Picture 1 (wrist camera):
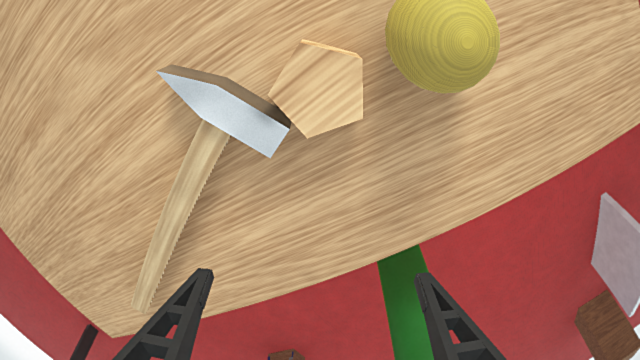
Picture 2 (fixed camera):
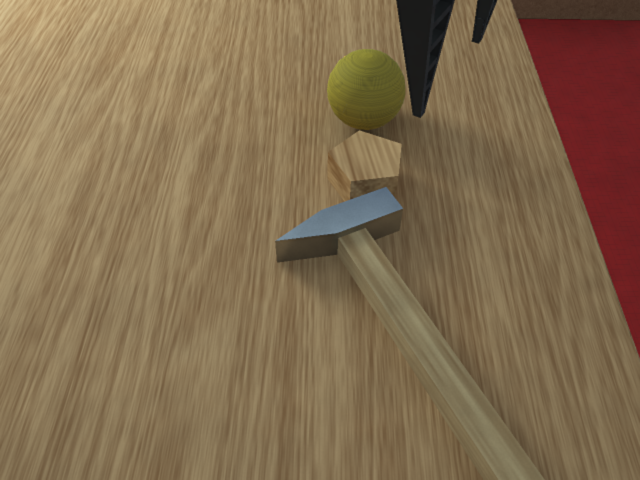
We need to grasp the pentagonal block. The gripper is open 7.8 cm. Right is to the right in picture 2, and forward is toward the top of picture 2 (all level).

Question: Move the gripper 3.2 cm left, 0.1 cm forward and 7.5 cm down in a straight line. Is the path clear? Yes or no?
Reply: Yes
